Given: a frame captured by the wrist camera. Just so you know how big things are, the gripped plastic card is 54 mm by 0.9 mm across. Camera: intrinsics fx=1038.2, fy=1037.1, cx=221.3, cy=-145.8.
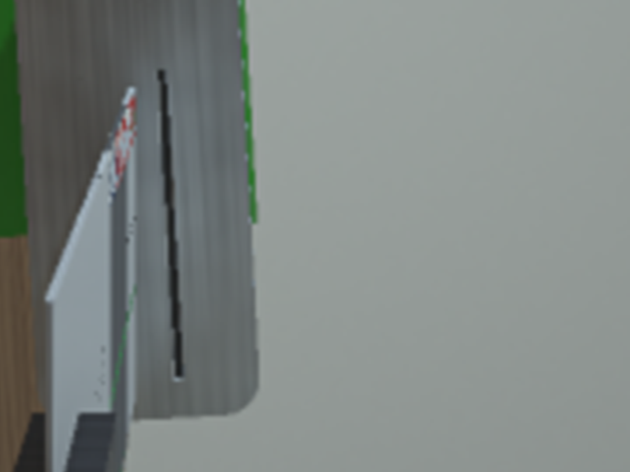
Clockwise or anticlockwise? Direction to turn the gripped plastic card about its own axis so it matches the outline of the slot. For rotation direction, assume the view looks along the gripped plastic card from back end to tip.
anticlockwise

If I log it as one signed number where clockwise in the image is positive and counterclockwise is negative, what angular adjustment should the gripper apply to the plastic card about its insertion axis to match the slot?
-3°

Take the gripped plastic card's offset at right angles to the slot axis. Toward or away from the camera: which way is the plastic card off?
Away from the camera

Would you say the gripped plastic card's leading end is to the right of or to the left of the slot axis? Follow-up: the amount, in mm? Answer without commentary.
6 mm left

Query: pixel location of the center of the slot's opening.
(170, 224)

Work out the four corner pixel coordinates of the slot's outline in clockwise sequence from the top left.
(157, 75), (166, 74), (183, 373), (174, 374)

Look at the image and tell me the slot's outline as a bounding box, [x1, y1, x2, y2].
[157, 74, 183, 374]

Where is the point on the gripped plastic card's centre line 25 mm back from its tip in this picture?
(117, 305)

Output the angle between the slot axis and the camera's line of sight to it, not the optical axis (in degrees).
20

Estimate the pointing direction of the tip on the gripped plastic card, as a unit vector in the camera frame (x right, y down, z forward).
[0.00, 0.00, 1.00]

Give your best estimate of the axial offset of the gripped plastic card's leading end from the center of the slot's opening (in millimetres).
3

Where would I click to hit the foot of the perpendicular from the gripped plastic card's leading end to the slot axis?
(169, 230)
